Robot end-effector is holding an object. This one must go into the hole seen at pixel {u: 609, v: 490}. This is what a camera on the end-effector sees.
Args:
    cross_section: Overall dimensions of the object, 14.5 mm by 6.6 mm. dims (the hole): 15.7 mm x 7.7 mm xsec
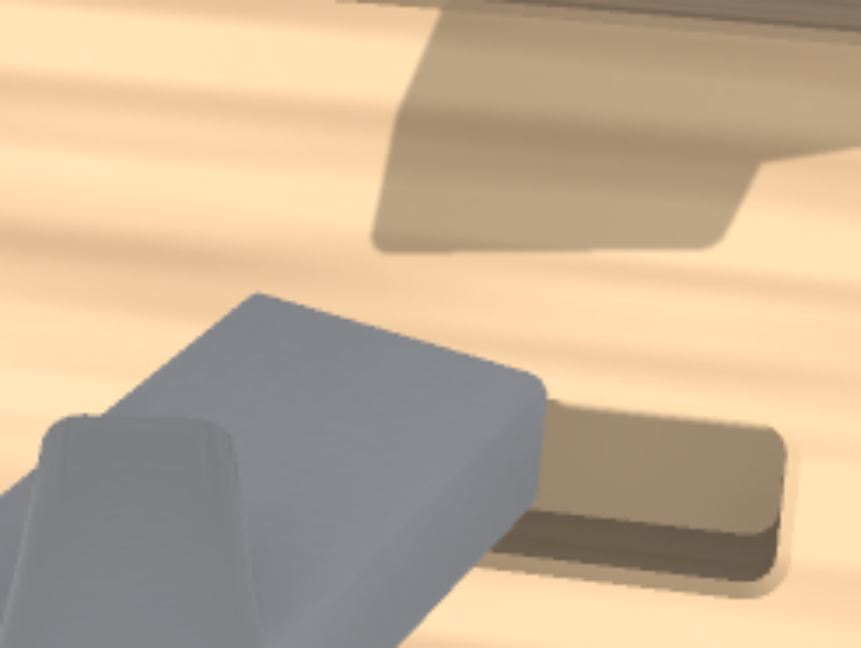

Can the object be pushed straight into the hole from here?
No. Tilt the object's rear end 14° to the right and 17° nearer to the camera, pivoting on its tip. Turn it 4° anticlockwise, as seen from its rear end. Move the object 10 mm to the right and 4 mm further from the camera. Then slide it straight in.
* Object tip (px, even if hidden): (397, 391)
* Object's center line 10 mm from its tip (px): (288, 491)
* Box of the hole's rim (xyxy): [435, 391, 789, 590]
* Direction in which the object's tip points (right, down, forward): [0.51, -0.36, 0.78]
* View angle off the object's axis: 37°
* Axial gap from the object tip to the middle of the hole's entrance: 10 mm
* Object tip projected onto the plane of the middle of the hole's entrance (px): (426, 334)
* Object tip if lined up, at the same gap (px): (593, 559)
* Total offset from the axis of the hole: 11 mm
